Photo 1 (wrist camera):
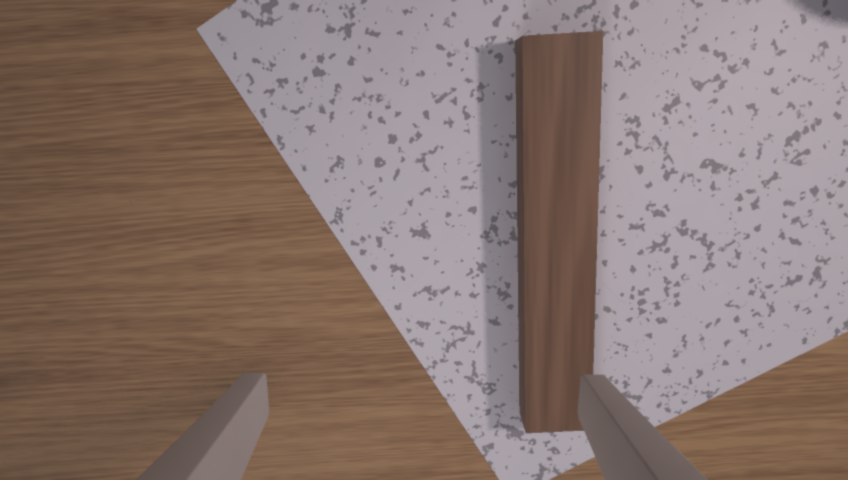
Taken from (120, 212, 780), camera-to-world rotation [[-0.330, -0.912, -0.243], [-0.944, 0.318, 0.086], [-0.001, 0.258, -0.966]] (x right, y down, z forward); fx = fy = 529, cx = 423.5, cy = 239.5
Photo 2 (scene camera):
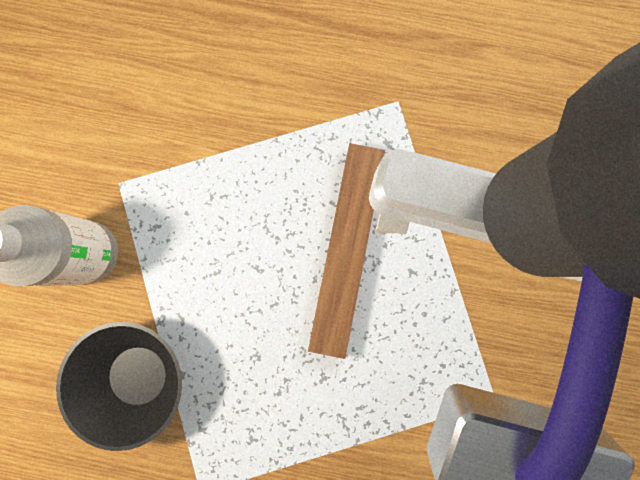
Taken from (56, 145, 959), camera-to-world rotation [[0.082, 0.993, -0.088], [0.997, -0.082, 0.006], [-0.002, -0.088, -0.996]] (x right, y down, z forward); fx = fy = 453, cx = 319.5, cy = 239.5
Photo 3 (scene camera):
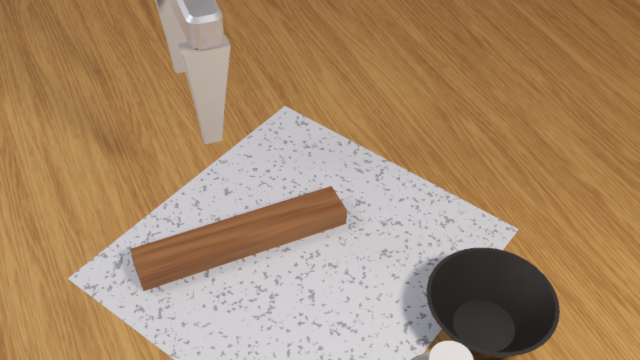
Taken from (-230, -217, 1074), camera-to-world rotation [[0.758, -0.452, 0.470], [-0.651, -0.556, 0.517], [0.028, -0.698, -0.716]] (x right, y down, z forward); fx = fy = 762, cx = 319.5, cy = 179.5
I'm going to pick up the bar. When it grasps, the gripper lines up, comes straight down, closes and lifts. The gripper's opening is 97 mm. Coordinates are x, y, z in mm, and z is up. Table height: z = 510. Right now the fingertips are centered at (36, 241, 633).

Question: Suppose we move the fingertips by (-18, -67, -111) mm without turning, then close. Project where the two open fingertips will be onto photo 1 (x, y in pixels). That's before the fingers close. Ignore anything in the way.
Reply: (464, 267) and (654, 268)

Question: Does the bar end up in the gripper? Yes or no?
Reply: Yes

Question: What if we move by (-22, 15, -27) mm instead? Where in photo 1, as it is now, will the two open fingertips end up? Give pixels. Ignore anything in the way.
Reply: (275, 415) and (536, 416)

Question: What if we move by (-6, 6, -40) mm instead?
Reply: (289, 353) and (539, 354)

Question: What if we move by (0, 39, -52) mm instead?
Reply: (217, 352) and (452, 353)

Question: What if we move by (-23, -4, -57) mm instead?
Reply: (337, 363) and (565, 364)
